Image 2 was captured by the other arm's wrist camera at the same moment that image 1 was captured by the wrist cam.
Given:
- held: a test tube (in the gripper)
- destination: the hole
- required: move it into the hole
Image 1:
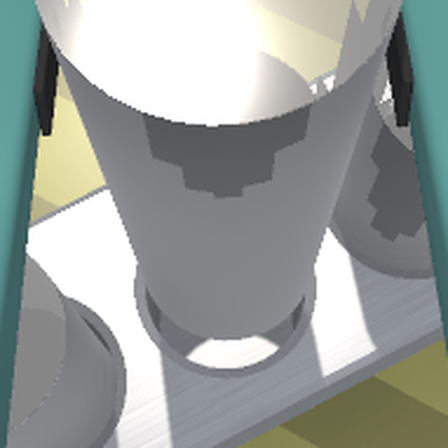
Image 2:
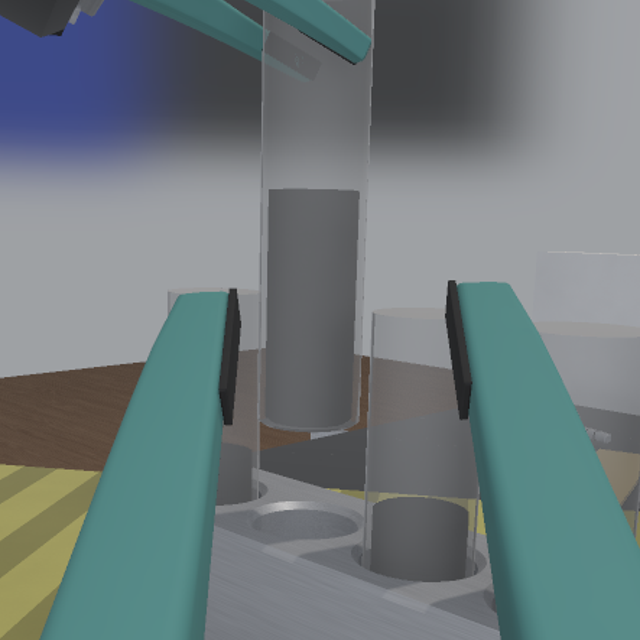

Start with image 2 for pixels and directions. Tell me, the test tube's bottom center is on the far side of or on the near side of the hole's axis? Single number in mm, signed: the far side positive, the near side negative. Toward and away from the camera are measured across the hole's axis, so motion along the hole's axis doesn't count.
-0.4
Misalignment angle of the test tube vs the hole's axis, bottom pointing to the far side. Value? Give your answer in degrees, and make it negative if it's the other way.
0
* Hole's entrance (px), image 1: [224, 285]
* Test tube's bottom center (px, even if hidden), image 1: [226, 254]
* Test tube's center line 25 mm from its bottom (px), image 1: [225, 219]
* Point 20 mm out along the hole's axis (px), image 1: [224, 264]
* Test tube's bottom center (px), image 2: [308, 422]
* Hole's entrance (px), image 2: [305, 519]
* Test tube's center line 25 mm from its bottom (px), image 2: [310, 332]
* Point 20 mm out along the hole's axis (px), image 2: [307, 450]
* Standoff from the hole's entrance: 28.3 mm
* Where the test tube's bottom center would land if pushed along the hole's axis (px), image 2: [305, 519]
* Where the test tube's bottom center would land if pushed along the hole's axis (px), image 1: [227, 285]
